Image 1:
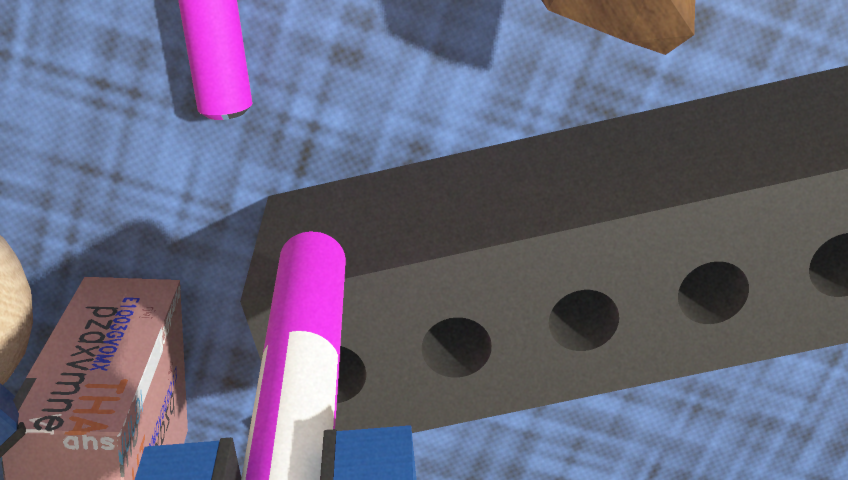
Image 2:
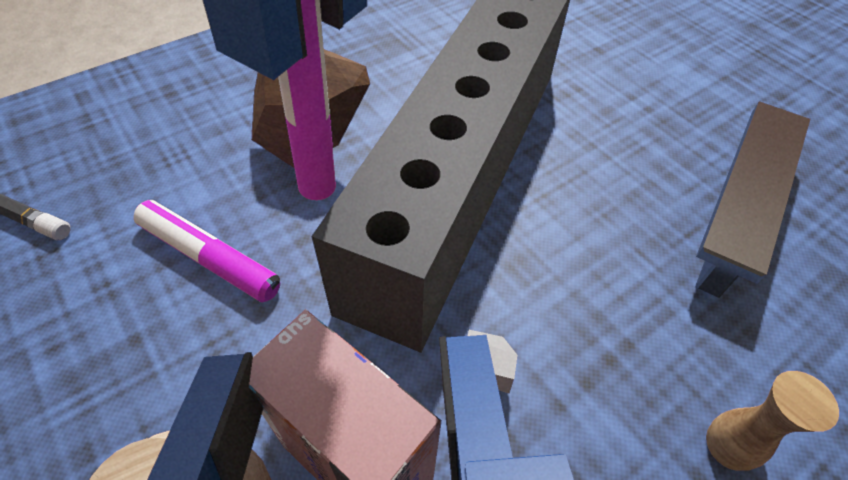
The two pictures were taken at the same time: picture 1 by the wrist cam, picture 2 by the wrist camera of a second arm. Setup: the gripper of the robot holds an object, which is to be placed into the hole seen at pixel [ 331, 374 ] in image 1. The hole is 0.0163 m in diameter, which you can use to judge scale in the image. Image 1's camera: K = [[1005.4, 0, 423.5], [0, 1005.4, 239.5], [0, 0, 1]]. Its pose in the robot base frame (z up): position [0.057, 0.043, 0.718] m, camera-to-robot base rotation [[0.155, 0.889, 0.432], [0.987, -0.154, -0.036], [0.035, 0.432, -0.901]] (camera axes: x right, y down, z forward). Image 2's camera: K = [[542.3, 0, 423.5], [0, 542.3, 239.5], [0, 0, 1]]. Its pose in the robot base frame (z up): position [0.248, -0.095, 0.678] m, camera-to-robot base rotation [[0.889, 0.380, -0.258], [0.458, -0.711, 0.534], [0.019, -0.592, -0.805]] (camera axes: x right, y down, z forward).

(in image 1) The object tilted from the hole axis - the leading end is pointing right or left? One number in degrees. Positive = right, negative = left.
-1
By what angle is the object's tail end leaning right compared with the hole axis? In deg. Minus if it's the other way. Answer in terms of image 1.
1
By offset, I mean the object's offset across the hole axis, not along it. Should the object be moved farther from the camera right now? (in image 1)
Yes
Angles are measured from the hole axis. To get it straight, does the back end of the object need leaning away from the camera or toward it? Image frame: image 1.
Toward the camera
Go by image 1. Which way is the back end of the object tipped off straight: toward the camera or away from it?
The back end is tipped away from the camera.
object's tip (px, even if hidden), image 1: (313, 255)
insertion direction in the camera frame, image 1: [-0.03, -0.43, 0.90]
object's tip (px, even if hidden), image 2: (317, 188)
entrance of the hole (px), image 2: (387, 227)
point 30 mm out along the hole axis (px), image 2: (384, 171)
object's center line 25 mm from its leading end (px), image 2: (311, 142)
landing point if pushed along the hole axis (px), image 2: (318, 192)
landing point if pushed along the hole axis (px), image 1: (313, 251)
